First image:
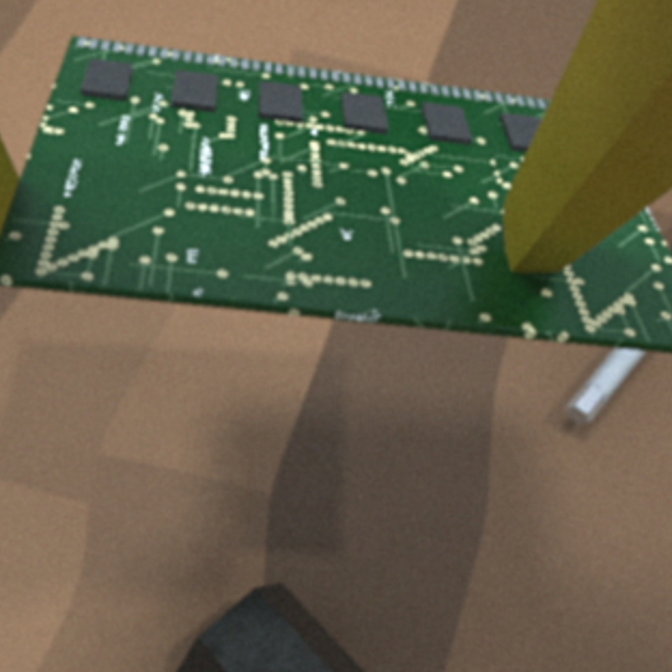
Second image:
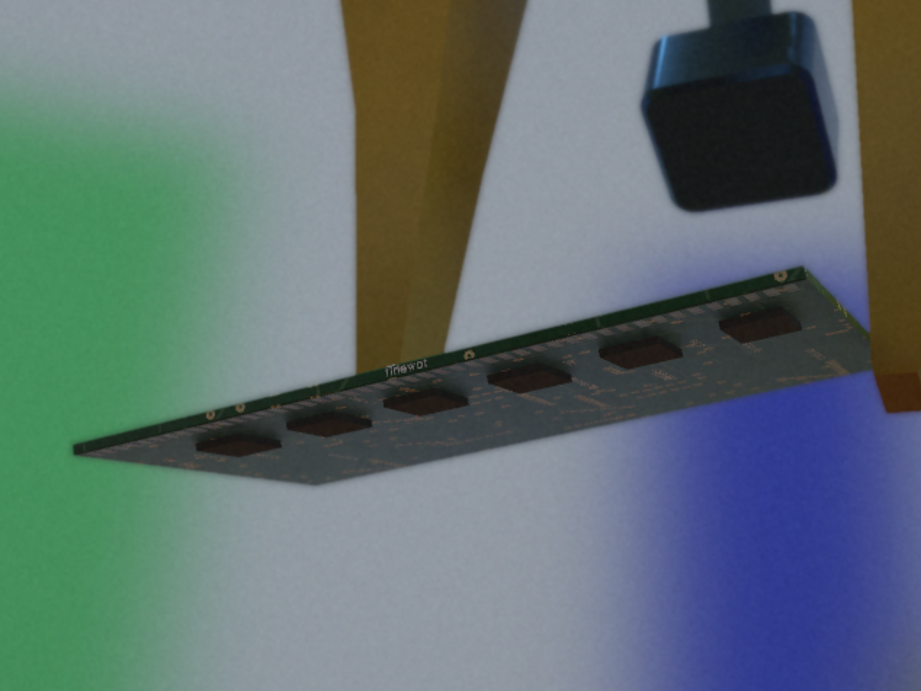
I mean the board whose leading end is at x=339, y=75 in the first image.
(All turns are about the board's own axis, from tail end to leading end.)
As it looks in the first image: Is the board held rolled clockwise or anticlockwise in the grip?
clockwise
